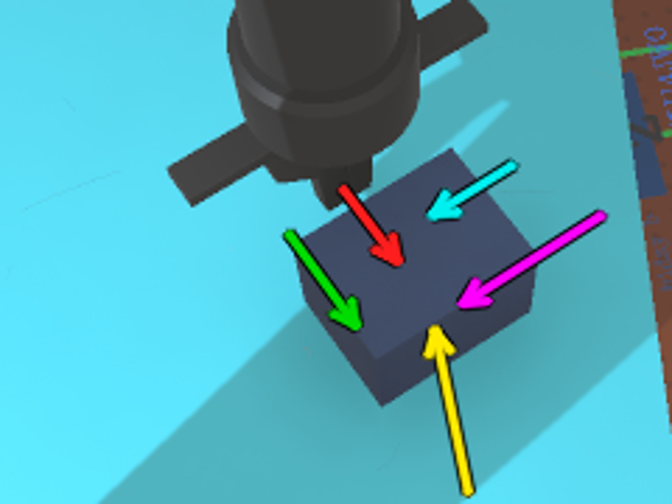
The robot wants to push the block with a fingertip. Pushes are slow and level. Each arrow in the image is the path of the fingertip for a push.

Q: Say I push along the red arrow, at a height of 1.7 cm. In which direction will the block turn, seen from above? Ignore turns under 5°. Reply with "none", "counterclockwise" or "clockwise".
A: none
